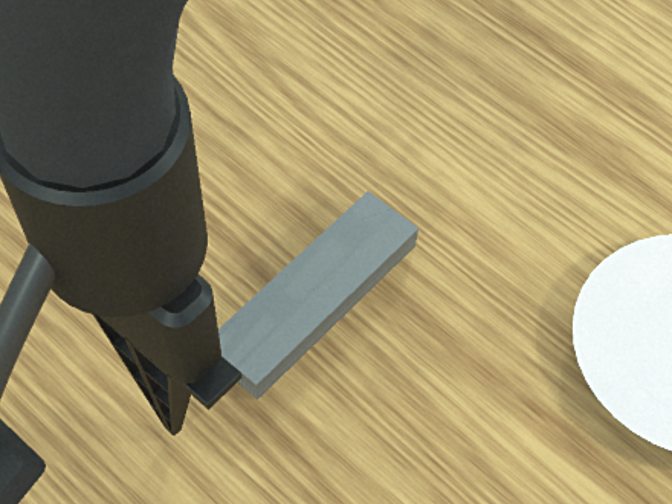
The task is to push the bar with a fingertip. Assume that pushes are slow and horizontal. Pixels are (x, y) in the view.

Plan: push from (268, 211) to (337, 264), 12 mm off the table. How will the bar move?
It slides, and turns clockwise by about 15° (seen from above).
